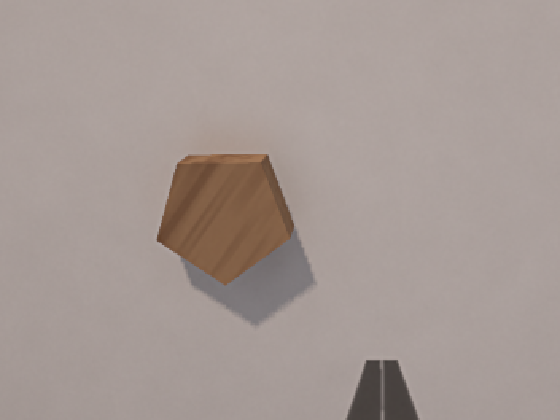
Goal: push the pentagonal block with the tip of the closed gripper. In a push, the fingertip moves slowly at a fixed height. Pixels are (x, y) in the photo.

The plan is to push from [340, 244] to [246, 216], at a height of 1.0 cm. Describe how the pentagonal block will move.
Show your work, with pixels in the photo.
In the photo, it goes mostly left.
The center of mass is at [226, 212].
The push's line passes through the center of mass.
Pushing left, through the center of mass, slides it with almost no turn.
Answer: It slides along with almost no turn.
